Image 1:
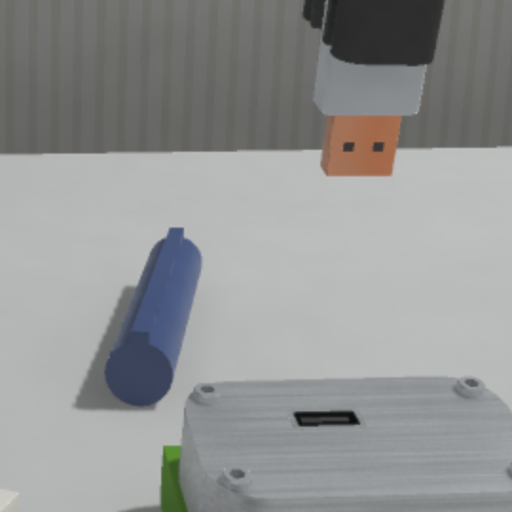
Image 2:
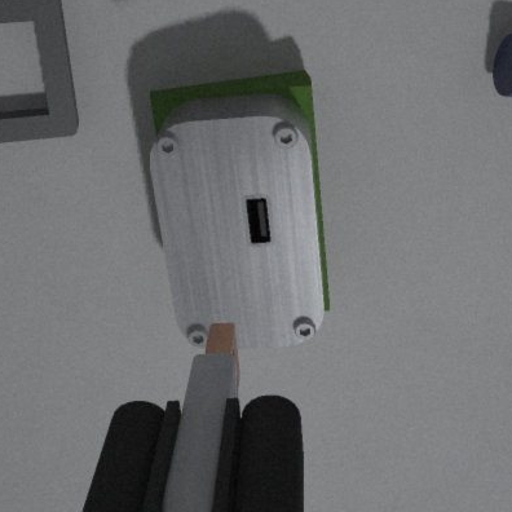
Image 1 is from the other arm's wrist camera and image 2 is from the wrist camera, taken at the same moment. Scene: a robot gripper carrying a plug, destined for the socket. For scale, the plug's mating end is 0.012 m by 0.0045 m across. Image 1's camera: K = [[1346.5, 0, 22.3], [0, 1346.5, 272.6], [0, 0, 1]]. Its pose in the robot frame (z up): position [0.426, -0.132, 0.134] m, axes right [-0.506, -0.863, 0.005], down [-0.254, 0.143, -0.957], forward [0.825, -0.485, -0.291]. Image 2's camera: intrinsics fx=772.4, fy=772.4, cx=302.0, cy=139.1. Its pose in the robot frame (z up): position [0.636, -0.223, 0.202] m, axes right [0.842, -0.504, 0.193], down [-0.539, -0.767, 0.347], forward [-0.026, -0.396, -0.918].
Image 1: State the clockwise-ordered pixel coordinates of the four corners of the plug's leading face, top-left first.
[319, 166], [385, 166], [392, 176], [325, 176]
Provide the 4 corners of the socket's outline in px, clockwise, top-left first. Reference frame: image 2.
[245, 199], [266, 197], [271, 242], [251, 243]
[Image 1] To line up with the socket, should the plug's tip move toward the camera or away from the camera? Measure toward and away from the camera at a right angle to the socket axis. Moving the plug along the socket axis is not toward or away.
away
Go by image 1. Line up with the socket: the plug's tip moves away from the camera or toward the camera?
away
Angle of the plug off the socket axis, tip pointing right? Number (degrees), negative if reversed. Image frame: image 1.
0
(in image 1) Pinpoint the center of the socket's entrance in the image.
[326, 418]
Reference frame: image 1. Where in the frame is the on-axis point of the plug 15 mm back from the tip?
[367, 92]
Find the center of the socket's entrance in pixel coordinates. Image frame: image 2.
[258, 221]
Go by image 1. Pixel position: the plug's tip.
[355, 171]
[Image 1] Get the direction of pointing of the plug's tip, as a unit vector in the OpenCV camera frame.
[-0.02, 0.88, 0.47]
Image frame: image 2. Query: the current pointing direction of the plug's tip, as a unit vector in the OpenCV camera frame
[0.00, -0.37, 0.93]
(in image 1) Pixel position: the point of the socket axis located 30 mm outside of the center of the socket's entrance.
[346, 287]
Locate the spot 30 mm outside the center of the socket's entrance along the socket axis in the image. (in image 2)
[250, 285]
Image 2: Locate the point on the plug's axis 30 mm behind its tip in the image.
[206, 475]
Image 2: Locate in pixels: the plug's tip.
[225, 349]
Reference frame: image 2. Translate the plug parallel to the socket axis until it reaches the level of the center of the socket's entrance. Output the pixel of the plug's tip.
[246, 212]
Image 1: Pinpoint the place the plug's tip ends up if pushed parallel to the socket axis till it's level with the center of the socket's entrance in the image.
[317, 427]
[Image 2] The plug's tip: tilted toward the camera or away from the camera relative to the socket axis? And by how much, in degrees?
0 degrees
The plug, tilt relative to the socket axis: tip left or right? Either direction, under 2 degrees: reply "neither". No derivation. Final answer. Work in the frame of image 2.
neither
